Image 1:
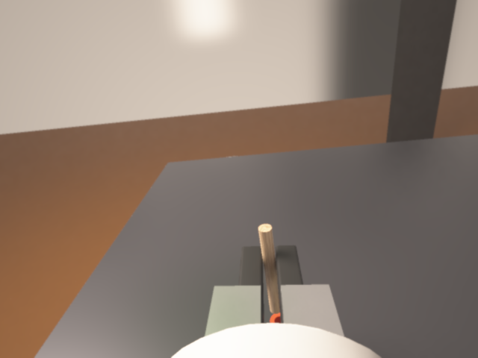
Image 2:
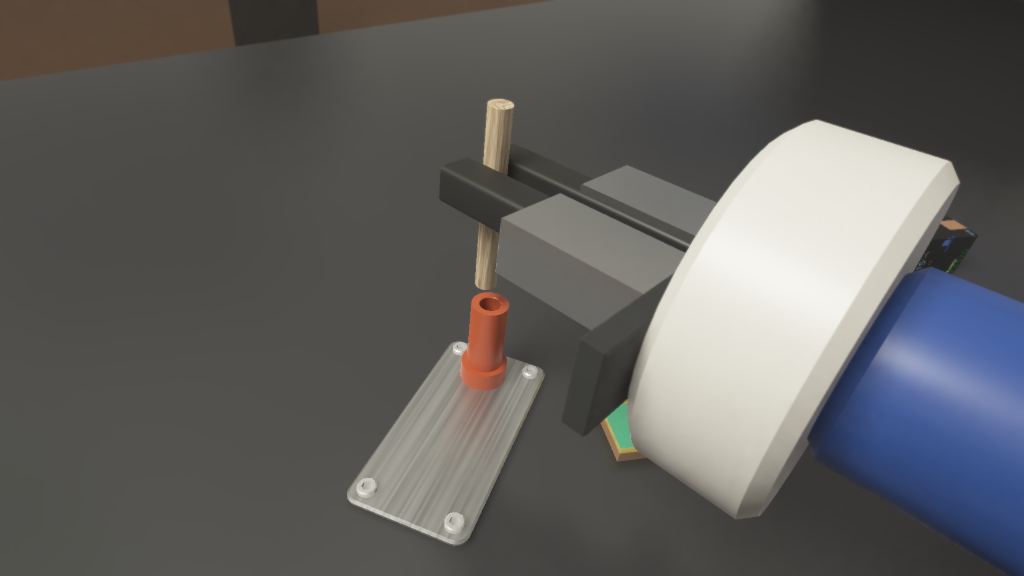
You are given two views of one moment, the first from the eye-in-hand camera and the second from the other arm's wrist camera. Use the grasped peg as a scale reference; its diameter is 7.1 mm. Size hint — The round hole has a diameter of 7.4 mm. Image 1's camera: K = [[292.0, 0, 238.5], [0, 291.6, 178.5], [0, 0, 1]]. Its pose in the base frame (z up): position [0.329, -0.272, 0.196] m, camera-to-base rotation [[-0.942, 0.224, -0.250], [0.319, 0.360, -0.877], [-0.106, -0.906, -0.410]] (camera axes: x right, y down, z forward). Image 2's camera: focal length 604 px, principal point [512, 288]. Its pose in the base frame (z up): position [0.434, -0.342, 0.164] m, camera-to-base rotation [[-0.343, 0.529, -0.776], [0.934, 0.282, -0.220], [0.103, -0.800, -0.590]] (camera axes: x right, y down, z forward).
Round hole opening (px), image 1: [280, 320]
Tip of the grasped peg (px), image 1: [275, 309]
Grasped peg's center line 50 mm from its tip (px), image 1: [267, 245]
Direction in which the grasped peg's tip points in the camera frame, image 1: [0.15, 0.89, 0.43]
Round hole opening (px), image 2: [490, 303]
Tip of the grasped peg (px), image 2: [485, 283]
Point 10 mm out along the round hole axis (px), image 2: [492, 280]
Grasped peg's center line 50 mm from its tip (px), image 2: [497, 144]
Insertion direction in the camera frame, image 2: [-0.10, 0.80, 0.59]
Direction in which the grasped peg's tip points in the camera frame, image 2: [-0.09, 0.77, 0.63]
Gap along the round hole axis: 9.2 mm
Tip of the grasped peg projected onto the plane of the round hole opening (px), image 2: [483, 305]
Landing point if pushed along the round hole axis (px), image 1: [276, 319]
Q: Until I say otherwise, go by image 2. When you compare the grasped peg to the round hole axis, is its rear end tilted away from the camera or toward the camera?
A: Toward
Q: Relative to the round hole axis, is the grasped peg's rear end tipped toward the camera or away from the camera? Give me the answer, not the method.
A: Toward
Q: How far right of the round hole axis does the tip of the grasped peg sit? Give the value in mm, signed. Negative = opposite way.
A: -2.2
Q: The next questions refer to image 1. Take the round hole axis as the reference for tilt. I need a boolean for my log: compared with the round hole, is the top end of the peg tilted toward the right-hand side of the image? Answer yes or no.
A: no
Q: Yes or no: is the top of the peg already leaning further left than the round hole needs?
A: yes
